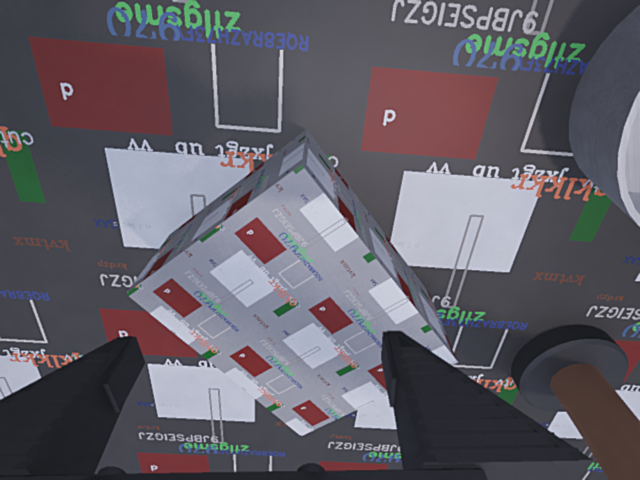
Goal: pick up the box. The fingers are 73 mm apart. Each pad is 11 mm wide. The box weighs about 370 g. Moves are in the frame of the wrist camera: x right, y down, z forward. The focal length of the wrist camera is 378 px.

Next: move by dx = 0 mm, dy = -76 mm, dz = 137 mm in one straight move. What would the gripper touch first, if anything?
The box

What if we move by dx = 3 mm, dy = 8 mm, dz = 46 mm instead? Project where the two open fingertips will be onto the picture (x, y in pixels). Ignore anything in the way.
(200, 337) and (371, 334)

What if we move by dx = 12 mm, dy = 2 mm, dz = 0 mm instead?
(181, 356) and (422, 352)

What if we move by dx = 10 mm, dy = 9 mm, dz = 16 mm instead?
(191, 361) and (401, 357)
